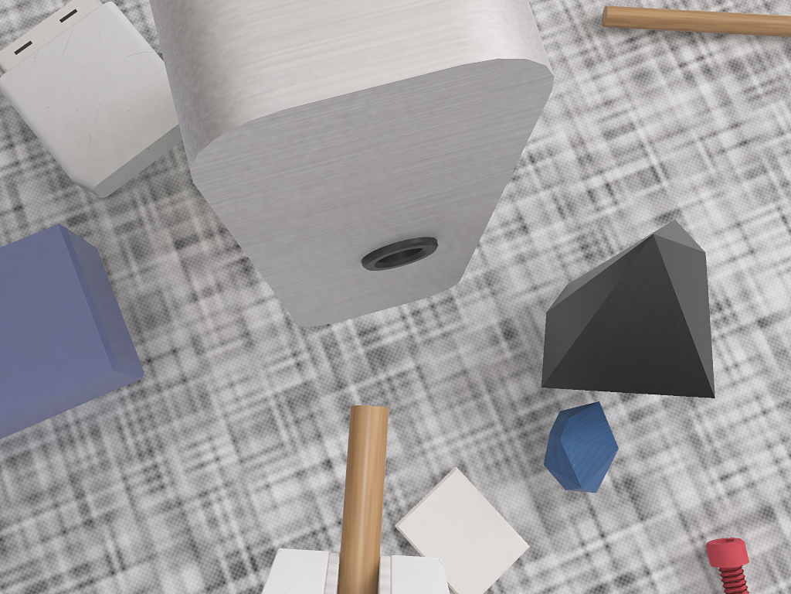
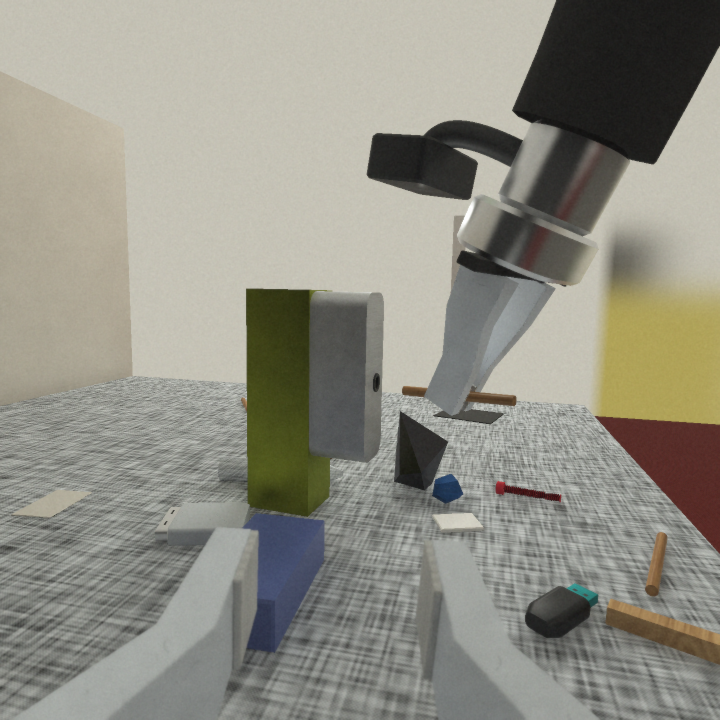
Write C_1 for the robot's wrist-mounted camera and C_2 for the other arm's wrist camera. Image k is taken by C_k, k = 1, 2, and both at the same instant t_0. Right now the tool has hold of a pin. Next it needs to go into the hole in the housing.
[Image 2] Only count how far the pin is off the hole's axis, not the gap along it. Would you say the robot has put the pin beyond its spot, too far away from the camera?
No

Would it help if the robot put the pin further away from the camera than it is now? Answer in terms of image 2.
Yes

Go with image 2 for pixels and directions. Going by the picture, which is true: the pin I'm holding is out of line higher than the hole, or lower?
lower

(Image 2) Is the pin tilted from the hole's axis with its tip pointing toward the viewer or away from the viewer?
Away

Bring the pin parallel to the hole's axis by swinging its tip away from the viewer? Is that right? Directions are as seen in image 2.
No
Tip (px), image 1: (369, 407)
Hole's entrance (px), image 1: (401, 258)
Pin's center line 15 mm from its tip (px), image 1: (363, 509)
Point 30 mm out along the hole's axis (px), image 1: (455, 447)
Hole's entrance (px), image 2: (377, 382)
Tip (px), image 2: (404, 390)
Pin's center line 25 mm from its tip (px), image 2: (440, 393)
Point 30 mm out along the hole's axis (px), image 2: (423, 386)
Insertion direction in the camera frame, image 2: [-0.95, -0.06, 0.32]
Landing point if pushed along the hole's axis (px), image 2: (372, 387)
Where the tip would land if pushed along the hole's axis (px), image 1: (335, 278)
